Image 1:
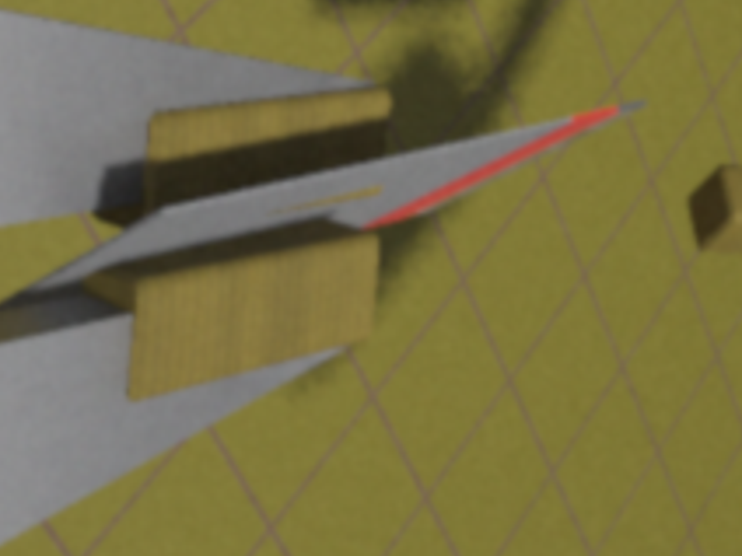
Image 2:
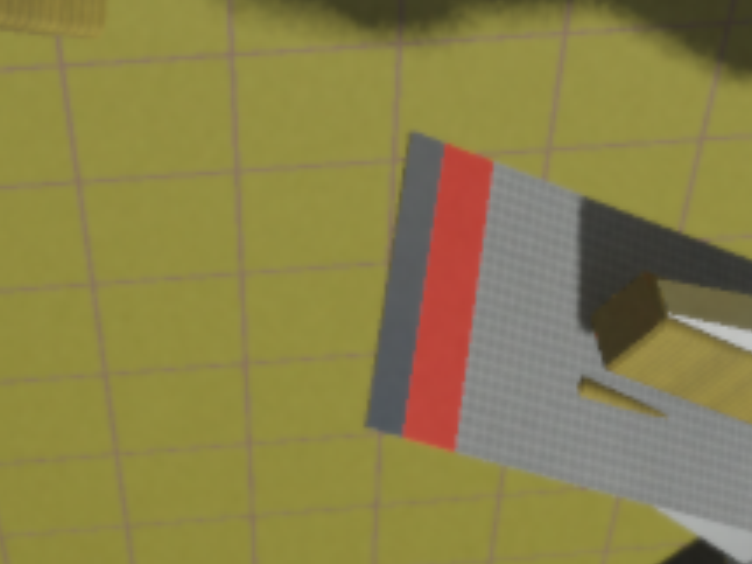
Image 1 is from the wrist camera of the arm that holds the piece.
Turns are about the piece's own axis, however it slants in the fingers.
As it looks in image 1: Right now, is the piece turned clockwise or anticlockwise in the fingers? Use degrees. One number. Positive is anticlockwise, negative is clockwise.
29.8
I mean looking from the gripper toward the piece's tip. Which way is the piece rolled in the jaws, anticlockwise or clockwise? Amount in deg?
29.8 deg anticlockwise
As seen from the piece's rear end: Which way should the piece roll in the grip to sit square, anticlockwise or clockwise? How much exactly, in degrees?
29.8 deg clockwise
